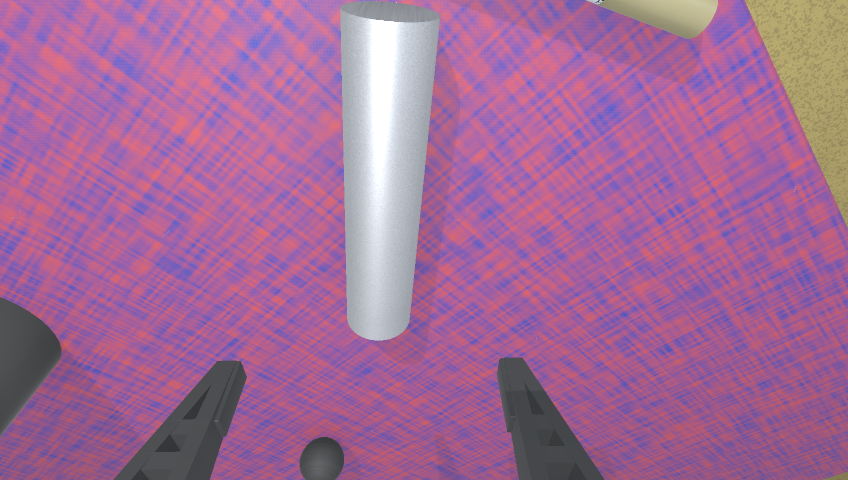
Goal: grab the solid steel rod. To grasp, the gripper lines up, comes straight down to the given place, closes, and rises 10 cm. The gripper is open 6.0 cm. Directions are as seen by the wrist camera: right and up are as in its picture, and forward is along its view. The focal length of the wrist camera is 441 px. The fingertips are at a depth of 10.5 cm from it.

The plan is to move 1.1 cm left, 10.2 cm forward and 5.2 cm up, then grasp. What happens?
It's held firmly, and lifts cleanly.

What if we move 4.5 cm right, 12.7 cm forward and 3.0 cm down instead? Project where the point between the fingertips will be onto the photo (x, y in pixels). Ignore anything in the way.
(485, 355)

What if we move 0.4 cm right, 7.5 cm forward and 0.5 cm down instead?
(404, 325)

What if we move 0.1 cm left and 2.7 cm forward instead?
(380, 341)

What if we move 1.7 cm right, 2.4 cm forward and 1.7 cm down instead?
(441, 400)
